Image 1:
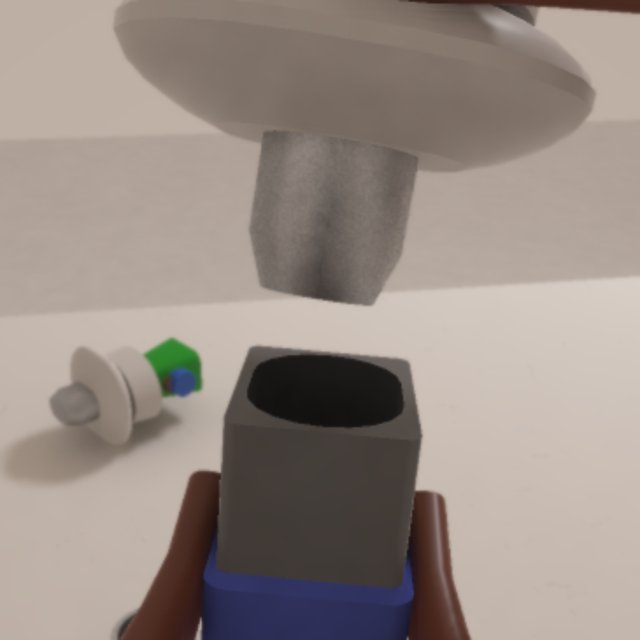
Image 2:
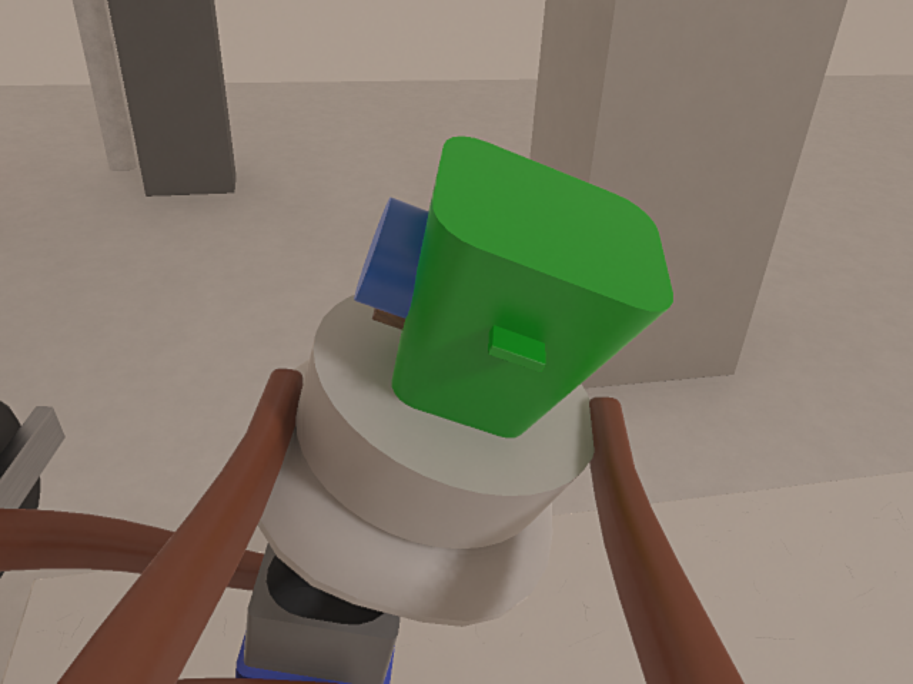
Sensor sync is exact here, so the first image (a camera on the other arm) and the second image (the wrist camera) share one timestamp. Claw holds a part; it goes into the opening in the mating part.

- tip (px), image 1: (317, 293)
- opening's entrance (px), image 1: (326, 387)
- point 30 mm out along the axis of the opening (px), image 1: (348, 146)
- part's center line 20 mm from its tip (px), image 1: (343, 136)
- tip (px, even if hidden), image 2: (368, 545)
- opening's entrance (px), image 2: (332, 579)
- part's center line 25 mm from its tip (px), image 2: (407, 477)
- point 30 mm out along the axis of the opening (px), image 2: (349, 487)
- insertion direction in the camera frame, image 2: [-0.21, 0.78, 0.59]
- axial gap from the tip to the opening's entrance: 11 mm
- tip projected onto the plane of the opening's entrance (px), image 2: (361, 575)
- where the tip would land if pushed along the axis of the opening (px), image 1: (310, 371)
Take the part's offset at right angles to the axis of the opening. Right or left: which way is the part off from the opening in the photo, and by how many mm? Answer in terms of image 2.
Right, 6 mm
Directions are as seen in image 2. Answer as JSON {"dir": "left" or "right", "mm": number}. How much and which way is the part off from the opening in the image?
{"dir": "right", "mm": 6}
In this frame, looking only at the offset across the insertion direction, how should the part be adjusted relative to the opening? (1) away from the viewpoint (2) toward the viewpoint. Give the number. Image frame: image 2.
2
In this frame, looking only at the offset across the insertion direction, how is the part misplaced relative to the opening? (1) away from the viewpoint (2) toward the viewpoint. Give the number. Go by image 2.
1
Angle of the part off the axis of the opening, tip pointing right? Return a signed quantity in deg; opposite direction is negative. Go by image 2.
-10
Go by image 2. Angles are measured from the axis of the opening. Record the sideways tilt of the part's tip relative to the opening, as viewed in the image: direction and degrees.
Left, 10°
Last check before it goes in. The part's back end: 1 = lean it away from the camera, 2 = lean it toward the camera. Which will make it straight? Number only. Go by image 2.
1
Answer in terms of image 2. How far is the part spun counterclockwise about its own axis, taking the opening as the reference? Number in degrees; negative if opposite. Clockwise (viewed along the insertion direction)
0
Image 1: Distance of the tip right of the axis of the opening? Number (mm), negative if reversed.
-2
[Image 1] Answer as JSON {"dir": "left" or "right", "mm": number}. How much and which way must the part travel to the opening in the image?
{"dir": "right", "mm": 2}
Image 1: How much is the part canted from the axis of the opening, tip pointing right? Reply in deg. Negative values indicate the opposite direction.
-5
